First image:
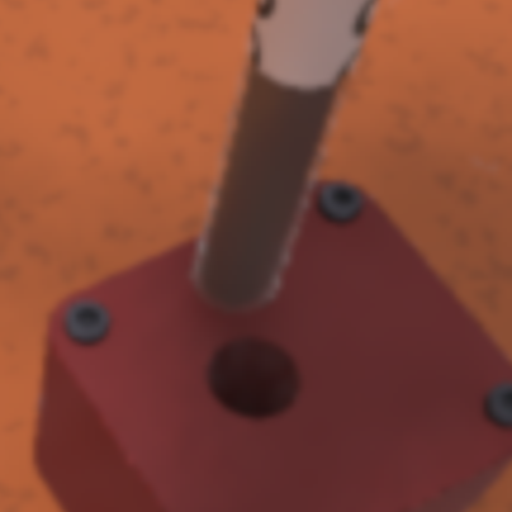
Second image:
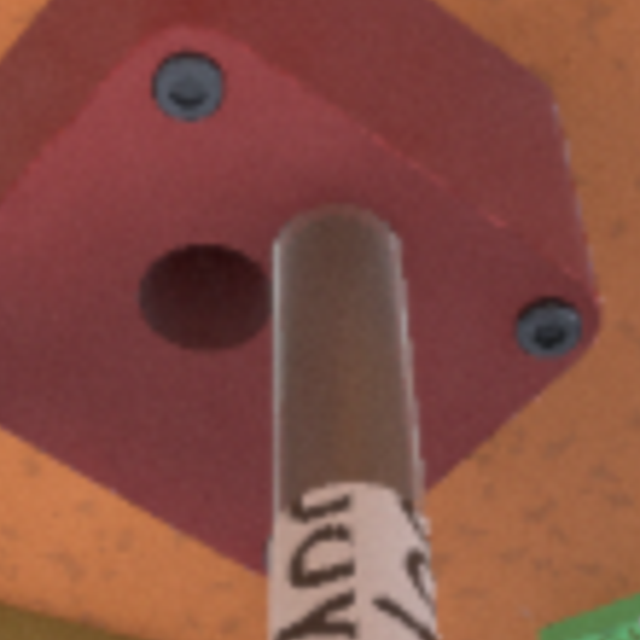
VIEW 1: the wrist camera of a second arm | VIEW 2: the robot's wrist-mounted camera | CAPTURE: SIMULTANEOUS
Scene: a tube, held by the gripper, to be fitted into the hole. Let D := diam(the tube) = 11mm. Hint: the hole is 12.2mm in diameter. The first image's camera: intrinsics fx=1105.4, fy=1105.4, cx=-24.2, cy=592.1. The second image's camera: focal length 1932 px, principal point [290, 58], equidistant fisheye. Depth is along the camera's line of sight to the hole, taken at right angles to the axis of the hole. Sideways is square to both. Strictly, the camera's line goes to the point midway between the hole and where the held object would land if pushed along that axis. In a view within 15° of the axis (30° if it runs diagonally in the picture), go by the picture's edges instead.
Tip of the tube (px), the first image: [233, 282]
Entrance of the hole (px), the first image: [253, 377]
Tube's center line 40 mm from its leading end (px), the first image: [310, 20]
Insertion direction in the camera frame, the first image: [-0.01, 0.36, 0.93]
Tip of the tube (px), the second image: [336, 251]
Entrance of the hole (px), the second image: [206, 299]
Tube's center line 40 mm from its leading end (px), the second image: [351, 570]
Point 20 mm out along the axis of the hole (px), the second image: [197, 449]
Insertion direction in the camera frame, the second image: [0.00, -0.50, 0.86]
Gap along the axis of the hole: 2.1 mm
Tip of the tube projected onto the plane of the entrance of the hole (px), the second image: [335, 237]
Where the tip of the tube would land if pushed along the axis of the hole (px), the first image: [230, 292]

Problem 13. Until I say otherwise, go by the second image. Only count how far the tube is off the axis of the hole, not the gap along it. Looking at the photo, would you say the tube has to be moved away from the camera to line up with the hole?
Yes

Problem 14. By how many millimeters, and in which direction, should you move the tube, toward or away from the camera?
6.9 mm away from the camera

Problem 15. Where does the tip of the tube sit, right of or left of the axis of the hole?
Right

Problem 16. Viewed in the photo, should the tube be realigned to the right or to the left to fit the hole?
Left

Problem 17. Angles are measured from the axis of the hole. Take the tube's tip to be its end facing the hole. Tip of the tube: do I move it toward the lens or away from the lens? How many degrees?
Toward the lens, 2°

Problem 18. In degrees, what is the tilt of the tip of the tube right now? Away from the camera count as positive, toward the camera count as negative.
+2°
